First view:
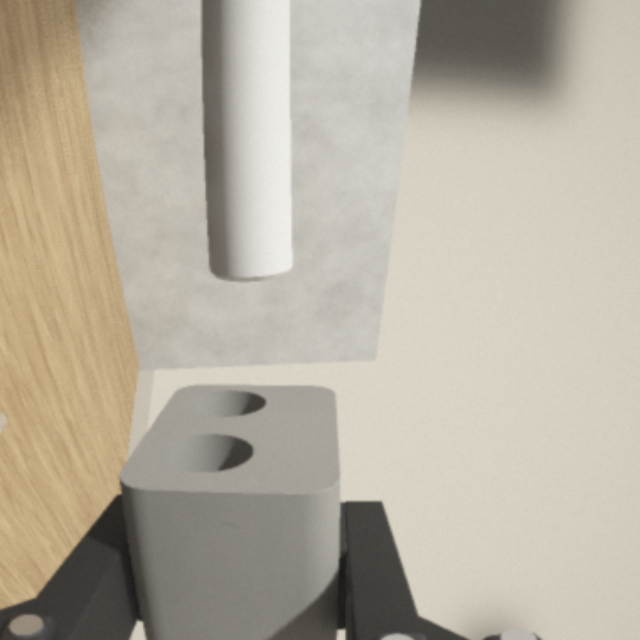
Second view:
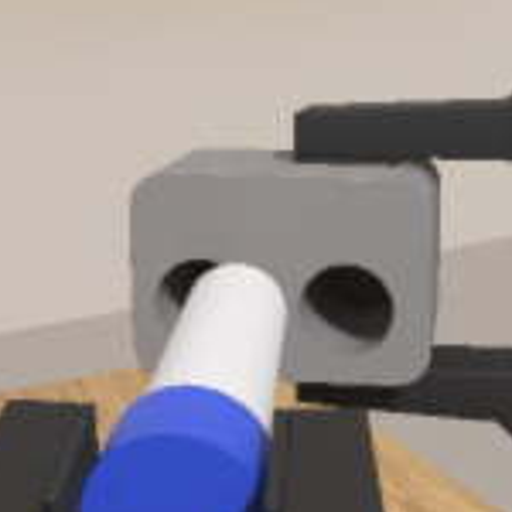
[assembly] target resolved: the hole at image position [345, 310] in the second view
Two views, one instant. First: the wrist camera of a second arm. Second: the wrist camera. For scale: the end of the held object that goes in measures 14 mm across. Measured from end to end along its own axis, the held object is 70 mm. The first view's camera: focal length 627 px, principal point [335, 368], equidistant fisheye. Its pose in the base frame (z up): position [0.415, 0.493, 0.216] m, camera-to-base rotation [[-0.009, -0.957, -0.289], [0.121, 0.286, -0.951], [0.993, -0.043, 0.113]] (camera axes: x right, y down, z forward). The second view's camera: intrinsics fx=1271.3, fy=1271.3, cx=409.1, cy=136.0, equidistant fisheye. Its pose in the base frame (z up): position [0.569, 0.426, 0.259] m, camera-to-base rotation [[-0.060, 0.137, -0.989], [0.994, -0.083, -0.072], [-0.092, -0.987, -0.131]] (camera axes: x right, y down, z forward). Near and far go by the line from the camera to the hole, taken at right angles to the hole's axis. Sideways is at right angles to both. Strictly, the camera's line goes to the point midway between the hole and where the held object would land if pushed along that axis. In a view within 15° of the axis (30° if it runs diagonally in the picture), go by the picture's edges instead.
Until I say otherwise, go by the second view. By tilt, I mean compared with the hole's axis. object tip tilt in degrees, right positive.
-6.1
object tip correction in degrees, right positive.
6.1
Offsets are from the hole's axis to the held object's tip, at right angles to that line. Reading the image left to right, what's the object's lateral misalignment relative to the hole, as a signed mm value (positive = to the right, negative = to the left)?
-13.9 mm
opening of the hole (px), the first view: [206, 452]
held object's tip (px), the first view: [250, 272]
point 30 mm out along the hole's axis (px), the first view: [198, 268]
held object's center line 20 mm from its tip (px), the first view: [247, 154]
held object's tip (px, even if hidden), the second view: [237, 311]
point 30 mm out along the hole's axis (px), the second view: [321, 364]
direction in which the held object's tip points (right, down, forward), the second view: [-0.05, -0.13, 0.99]
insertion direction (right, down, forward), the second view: [0.06, -0.11, 0.99]
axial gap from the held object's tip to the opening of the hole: 27.7 mm
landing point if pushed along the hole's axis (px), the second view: [270, 268]
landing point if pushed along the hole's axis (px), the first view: [254, 425]
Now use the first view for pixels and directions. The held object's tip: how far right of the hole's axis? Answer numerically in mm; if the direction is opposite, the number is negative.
+8.4
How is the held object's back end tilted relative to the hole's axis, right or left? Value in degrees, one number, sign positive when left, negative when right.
+1.8
